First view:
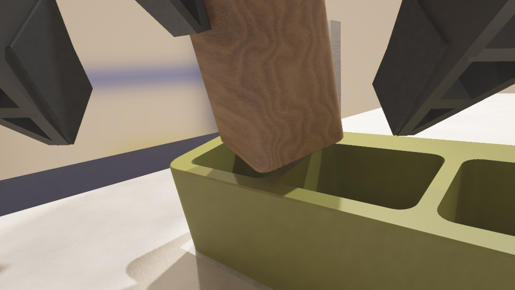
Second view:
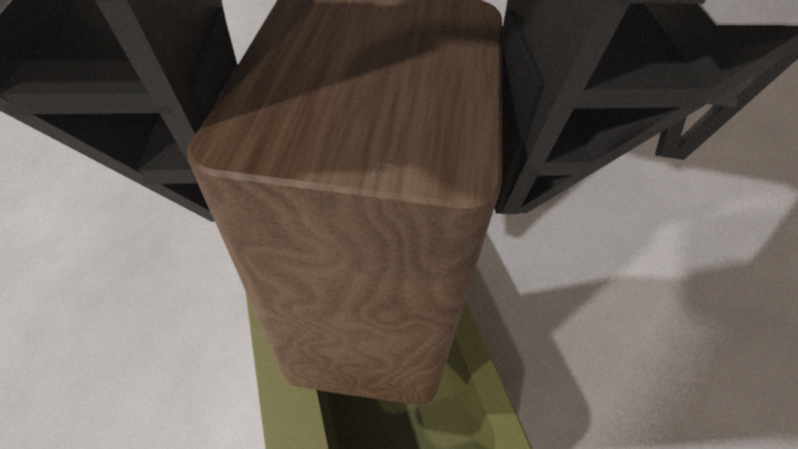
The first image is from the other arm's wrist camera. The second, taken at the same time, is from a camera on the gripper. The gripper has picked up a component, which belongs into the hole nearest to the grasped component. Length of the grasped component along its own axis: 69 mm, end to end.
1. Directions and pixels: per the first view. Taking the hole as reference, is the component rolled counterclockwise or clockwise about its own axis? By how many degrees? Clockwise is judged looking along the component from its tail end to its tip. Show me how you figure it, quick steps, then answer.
Across its tip, its midline runs from (238, 155) to (313, 124)
Matched to the hole, that would run from (249, 159) to (300, 121)
So it's rolled about 25° clockwise
Answer: Clockwise, 25°
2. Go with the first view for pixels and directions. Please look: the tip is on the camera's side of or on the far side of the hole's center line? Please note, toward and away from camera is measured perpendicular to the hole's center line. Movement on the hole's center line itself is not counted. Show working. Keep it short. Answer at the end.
The first view: tip at (277, 139), hole at (250, 152)
The second view: tip at (372, 306), hole at (393, 380)
Let g be the gap along the axis, d the offset away from the first view's camera, and s the offset to the right in the first view
s ≈ 12.2 mm
In the first view it looks 2.9 mm out along the axis: 0.93 g + 0.37 d - 0.02 s = 2.9
In the second view it looks 18.1 mm out along the axis: 0.31 g - 0.78 d + 0.54 s = 18.1
Solving: g = 8.0 mm, d = -11.6 mm
Answer: Camera's side
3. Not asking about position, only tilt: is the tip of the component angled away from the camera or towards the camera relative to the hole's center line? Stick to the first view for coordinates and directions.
Away
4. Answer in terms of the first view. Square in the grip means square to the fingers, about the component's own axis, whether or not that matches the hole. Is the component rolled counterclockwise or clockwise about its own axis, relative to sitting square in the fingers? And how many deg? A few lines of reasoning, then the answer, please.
Across its tip, its midline runs from (238, 155) to (313, 124)
Square in the fingers, that would run from (242, 157) to (307, 122)
So it's rolled about 12° clockwise
Answer: Clockwise, 12°
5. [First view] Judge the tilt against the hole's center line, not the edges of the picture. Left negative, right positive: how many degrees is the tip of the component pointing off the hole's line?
2°
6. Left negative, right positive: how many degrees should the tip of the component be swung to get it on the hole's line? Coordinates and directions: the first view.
-2°
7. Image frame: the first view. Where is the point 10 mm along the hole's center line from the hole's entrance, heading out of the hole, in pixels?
(246, 131)
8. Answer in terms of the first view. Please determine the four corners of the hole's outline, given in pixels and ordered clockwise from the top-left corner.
(186, 162), (241, 133), (317, 141), (263, 180)
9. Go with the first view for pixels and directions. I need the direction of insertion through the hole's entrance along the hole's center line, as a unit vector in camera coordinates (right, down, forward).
[0.19, 0.92, 0.35]
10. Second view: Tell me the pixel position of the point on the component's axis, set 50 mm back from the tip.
(371, 164)
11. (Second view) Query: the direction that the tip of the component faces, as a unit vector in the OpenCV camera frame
[-0.04, 0.61, 0.79]
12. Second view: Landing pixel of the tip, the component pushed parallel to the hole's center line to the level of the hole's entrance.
(374, 319)
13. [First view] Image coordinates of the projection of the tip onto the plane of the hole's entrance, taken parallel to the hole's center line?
(280, 156)
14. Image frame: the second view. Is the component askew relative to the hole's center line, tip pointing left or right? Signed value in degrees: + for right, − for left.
-4
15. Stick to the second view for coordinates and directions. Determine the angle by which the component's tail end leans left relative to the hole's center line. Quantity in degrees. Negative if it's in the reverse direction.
-4
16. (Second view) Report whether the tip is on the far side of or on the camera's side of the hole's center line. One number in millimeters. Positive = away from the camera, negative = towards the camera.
+16.6
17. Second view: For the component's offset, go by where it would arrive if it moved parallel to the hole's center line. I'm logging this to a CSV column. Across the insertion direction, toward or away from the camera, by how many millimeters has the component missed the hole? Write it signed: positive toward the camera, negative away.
-16.6
